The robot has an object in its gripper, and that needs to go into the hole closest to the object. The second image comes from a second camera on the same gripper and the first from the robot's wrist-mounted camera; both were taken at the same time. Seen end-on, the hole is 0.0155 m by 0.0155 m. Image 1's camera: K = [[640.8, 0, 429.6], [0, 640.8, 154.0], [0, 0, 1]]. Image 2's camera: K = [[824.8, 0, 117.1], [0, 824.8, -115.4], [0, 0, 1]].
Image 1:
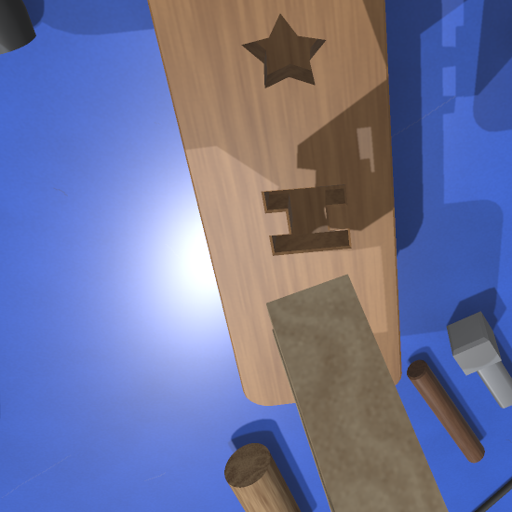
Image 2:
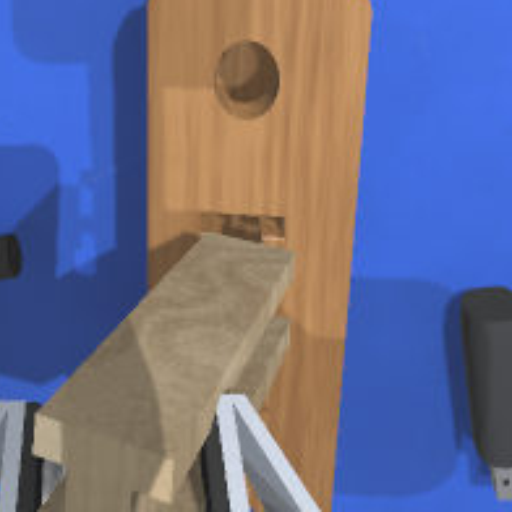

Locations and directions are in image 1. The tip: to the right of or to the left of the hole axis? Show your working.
Tip at x=309, y=306, hole at x=308, y=221
Gap along the axis ≈ 16.9 mm
Pushed straight in, it lands at x=311, y=248
Its miss has a component of 4.2 px right
Scale that way ≈ 4.94 px/mm
Offset = 4.2 / 4.94 = 0.9 mm
=> Right
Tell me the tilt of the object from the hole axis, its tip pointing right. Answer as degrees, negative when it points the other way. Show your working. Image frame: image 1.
Tip at x=309, y=306
30 mm back along its center line: x=369, y=466
If it were straight, that would be at x=305, y=453
The difference has a component of 66.8 px right
At about 6.54 px/mm, that's 66.8 / 6.54 = 10.2 mm
Its back end leans asin(10.2 / 30) = 20° that way, so its tip points left
=> -20
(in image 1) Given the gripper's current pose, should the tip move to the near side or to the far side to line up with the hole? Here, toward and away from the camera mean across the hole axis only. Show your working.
Image 1: tip at x=309, y=306, hole at x=308, y=221
Image 2: tip at x=247, y=287, hole at x=240, y=251
Let g be the gap along the axis, d the offset away from image 1's camera, and s the offset to the right in image 1
s ≈ 0.9 mm
In image 1 it looks 15.9 mm out along the axis: 0.6 g + 0.8 d = 15.9
In image 2 it looks 5.5 mm out along the axis: 0.65 g - 0.75 d - 0.16 s = 5.5
Solving: g = 16.9 mm, d = 7.2 mm
=> Near side
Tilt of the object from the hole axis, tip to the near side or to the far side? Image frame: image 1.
Near side
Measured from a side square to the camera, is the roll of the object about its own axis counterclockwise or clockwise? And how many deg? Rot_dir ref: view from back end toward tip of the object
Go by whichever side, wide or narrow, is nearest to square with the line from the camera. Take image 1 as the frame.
Clockwise, 6 degrees
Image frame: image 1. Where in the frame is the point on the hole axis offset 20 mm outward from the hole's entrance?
x=305, y=289
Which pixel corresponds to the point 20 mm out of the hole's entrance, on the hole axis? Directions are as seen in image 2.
x=246, y=336
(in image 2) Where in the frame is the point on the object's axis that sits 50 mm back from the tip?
x=138, y=451
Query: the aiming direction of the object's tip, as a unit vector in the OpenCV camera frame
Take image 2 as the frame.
[0.39, 0.08, 0.92]
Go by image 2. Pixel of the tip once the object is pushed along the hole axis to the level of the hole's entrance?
x=242, y=219
